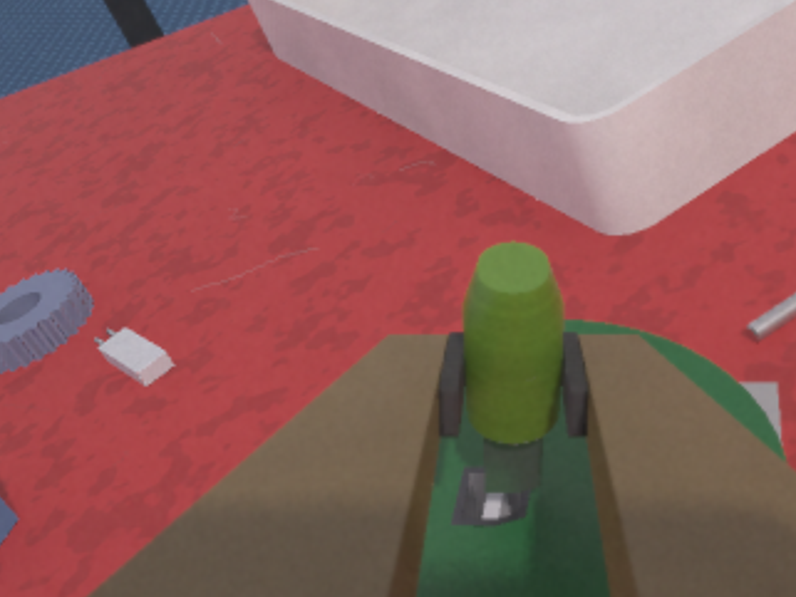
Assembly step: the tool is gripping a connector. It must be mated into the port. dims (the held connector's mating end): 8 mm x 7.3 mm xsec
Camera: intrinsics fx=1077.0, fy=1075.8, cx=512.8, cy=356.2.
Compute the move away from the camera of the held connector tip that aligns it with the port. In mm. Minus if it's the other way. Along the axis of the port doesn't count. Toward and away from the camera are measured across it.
1
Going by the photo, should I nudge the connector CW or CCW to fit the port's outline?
Nudge it 7° CW.
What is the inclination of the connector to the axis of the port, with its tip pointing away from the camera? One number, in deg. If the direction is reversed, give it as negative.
5
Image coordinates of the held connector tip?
[513, 470]
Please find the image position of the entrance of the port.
[493, 496]
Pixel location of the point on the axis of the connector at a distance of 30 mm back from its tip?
[513, 297]
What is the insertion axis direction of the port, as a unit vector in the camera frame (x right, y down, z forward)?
[0.12, 0.76, 0.64]
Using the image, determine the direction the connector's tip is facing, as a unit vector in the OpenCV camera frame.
[0.00, 0.72, 0.70]
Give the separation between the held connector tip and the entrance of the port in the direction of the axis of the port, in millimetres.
5 mm
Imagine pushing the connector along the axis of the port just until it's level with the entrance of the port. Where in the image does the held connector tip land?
[517, 496]
